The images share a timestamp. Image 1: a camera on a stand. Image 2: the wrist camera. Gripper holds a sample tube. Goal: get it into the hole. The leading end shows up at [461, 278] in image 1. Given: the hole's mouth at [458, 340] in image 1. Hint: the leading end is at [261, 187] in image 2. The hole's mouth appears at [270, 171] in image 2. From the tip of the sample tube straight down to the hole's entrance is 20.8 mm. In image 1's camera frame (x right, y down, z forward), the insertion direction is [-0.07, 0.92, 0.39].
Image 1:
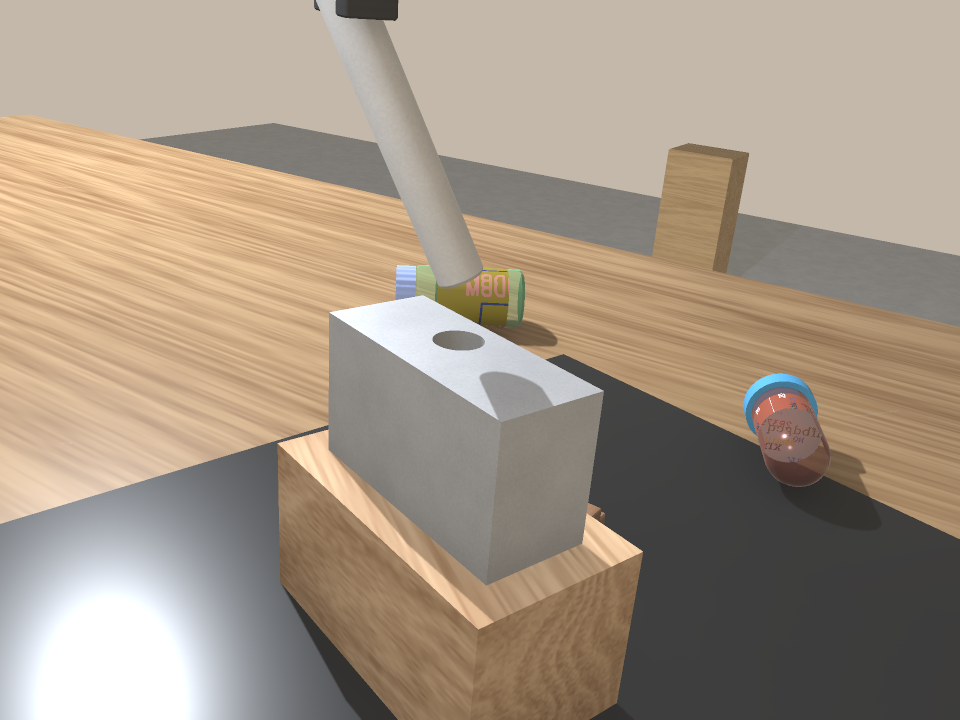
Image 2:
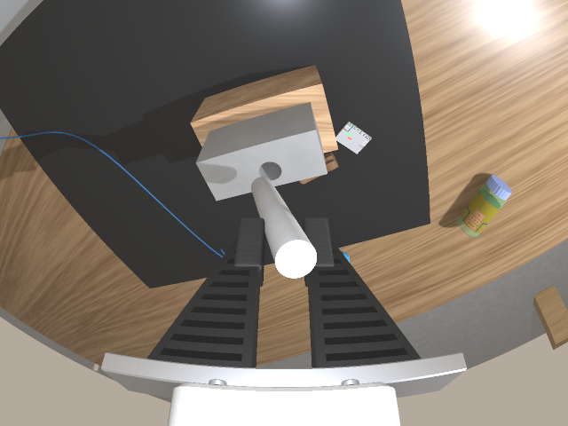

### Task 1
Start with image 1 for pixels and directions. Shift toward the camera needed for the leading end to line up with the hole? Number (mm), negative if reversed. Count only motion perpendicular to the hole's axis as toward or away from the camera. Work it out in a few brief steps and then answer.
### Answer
Image 1: leading end at [461, 278], hole at [458, 340]
Image 2: leading end at [261, 187], hole at [270, 171]
Let g be the gap along the axis, d the offset away from image 1's camera, and s the offset to the right in image 1
s ≈ -0.3 mm
In image 1 it looks 17.4 mm out along the axis: 0.93 g + 0.38 d = 17.4
In image 2 it looks -4.7 mm across the axis (right is positive): 0.96 d - 0.3 s = -4.7
Solving: g = 20.7 mm, d = -5.0 mm
Answer: -5.0
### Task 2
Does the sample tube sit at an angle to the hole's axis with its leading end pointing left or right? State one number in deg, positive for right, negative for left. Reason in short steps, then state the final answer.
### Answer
Leading end at [461, 278]
50 mm back along its center line: [390, 107]
If it were straight, that would be at [474, 94]
The difference has a component of 83.2 px left
At about 3.85 px/mm, that's 83.2 / 3.85 = 21.6 mm
Its back end leans asin(21.6 / 50) = 26° that way, so its leading end points right
Answer: 26
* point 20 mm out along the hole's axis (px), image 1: [463, 275]
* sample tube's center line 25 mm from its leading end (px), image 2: [266, 197]
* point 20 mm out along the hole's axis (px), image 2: [269, 188]
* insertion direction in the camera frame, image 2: [0.00, -0.66, 0.75]
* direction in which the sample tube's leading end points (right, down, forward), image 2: [-0.17, -0.30, 0.94]
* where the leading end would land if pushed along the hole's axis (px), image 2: [263, 168]
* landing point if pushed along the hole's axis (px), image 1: [457, 346]
